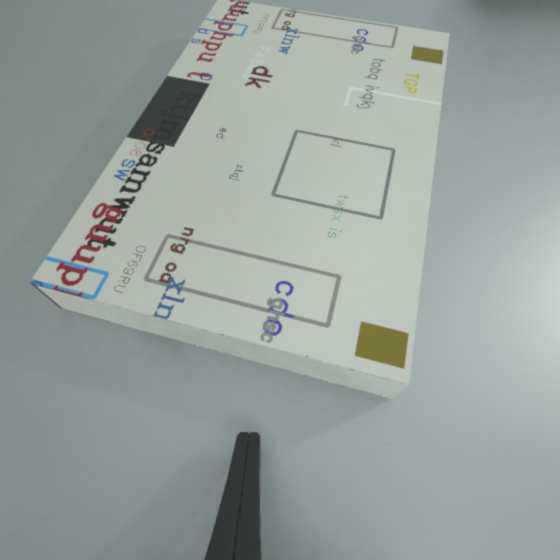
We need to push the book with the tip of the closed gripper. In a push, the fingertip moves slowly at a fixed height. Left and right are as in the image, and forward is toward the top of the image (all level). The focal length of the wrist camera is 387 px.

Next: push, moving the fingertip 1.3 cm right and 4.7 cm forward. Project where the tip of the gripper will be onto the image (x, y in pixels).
(286, 307)

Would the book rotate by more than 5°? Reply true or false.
false
